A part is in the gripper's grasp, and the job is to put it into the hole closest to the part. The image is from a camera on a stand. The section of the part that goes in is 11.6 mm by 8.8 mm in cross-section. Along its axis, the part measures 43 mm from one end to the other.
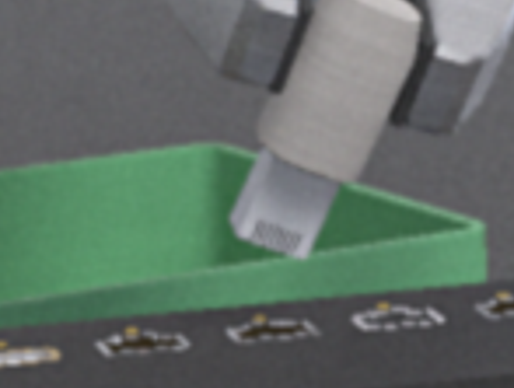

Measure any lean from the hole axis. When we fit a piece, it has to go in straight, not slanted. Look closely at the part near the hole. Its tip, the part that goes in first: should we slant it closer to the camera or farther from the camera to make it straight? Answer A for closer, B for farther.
A
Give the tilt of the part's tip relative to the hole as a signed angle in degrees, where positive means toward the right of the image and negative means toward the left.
-26°
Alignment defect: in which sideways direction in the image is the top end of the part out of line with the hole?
Right
